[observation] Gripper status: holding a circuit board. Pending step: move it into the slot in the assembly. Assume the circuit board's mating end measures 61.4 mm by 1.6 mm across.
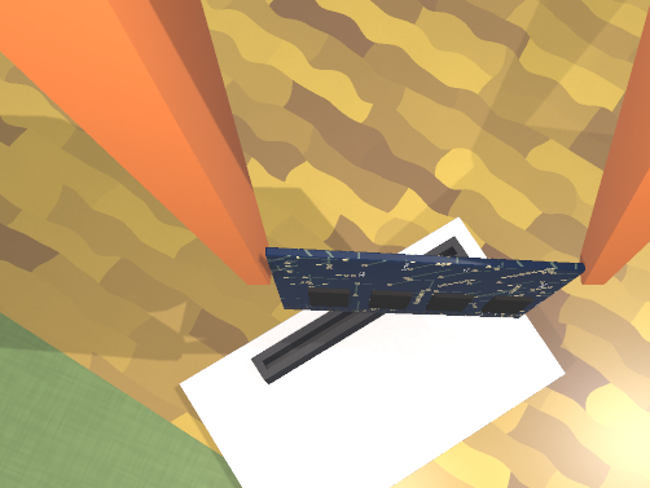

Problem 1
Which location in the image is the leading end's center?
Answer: (404, 311)
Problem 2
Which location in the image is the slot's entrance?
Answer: (361, 306)
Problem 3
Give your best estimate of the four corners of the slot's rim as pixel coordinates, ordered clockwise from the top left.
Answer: (261, 361), (452, 246), (457, 253), (267, 369)
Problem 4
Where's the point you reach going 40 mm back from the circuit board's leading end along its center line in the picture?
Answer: (426, 268)
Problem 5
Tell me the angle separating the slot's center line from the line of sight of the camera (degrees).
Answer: 17°
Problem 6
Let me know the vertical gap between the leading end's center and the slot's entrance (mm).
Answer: 11.9 mm
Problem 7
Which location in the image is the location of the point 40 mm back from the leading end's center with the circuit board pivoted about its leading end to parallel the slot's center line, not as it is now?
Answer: (407, 254)
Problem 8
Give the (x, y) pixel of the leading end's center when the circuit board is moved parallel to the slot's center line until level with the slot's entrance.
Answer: (403, 323)
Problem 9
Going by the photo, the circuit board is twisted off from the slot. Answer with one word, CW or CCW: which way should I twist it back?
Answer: CCW
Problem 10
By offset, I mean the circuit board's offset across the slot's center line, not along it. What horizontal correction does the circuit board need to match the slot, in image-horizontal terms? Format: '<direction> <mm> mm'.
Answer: left 11.4 mm
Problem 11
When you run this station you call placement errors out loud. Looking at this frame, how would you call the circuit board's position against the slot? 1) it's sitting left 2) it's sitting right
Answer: 2
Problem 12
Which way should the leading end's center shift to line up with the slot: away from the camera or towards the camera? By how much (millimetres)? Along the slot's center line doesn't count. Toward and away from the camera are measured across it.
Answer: away, 5.5 mm
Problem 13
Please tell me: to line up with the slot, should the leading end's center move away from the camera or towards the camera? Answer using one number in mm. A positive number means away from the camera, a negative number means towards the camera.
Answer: 5.5
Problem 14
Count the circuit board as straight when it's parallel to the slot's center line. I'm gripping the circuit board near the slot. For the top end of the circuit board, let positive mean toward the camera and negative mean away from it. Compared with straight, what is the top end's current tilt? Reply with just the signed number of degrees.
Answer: 4
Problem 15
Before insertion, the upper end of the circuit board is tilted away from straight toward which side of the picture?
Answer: Right
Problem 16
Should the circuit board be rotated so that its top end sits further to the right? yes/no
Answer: no
